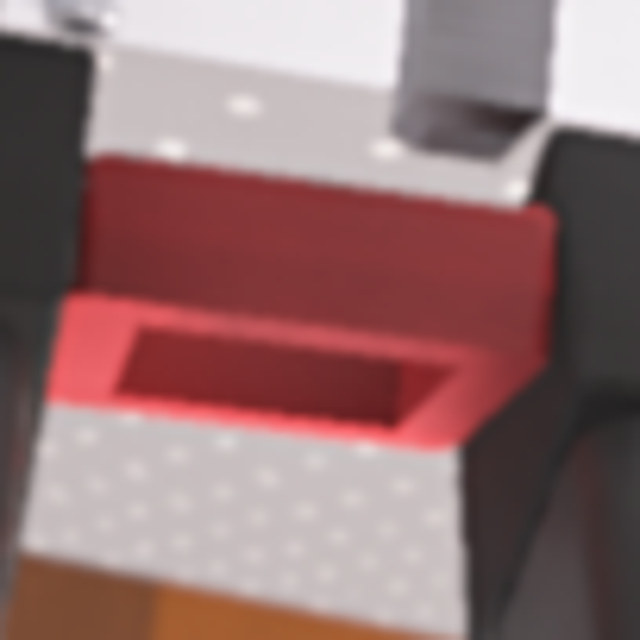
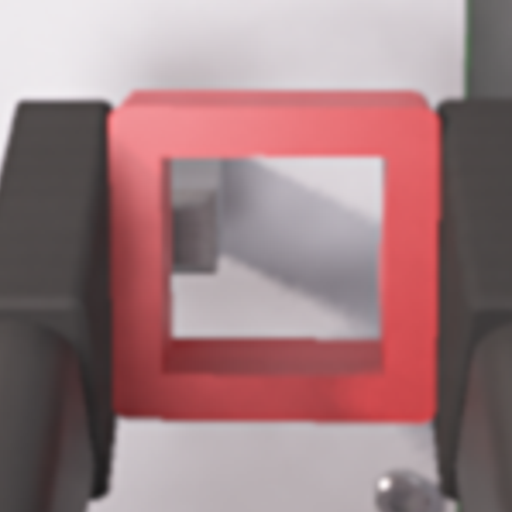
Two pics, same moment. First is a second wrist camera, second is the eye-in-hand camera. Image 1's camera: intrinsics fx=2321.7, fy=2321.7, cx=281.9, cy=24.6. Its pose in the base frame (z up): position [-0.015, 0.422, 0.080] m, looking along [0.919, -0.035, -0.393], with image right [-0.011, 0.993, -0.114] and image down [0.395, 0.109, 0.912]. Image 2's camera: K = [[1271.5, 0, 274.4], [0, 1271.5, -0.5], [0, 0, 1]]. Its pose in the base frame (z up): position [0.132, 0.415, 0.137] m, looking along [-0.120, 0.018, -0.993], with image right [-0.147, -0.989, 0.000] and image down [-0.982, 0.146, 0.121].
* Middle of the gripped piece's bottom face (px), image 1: (289, 244)
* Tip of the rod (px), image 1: (466, 145)
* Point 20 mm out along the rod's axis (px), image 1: (433, 517)
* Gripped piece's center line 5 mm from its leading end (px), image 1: (280, 336)
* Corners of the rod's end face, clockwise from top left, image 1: (432, 123), (521, 137), (499, 166), (413, 152)
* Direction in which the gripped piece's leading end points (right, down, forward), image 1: [0.09, -0.92, 0.38]
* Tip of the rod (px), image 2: (171, 236)
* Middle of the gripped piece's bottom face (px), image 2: (276, 236)
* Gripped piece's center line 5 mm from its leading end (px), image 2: (274, 257)
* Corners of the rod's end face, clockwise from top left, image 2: (141, 208), (200, 208), (200, 264), (142, 264)
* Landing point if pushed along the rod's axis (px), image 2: (276, 212)
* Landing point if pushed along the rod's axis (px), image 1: (302, 132)
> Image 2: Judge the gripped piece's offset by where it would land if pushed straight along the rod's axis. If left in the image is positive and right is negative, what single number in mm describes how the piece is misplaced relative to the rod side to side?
-8.3 mm
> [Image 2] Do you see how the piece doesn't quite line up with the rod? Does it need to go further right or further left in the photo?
It needs to go further left.
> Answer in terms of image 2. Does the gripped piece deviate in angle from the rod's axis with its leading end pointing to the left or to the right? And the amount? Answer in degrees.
Right, 1 degree
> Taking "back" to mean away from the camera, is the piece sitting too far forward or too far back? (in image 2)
too far forward
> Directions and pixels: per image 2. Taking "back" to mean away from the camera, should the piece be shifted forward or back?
back
